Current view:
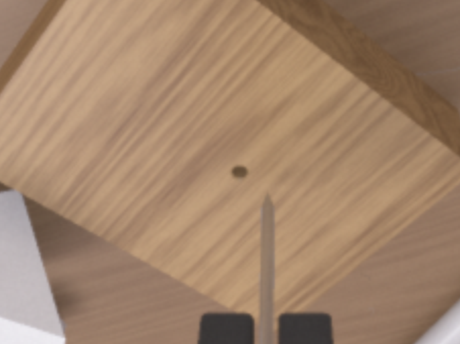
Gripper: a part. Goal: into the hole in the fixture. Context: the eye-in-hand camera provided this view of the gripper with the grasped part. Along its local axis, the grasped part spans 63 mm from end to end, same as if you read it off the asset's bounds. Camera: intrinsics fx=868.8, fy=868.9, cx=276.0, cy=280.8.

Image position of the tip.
(267, 193)
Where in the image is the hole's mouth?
(240, 173)
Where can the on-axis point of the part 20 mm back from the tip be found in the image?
(267, 265)
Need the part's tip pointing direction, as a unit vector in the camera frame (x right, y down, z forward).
[0.00, -0.79, 0.61]
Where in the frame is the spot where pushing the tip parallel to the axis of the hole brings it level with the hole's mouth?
(267, 184)
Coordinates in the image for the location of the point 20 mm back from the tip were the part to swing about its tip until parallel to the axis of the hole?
(268, 255)
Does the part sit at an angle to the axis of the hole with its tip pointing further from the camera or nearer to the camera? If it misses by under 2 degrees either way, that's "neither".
Nearer
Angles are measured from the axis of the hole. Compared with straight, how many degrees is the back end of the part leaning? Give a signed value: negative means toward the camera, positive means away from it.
+8.0°
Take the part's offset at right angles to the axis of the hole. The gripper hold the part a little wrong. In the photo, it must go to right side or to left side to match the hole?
Left side
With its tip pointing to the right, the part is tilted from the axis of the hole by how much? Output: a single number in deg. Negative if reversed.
0.8
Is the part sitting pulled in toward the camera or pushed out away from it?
Pushed out away from the camera, 3.1 mm.
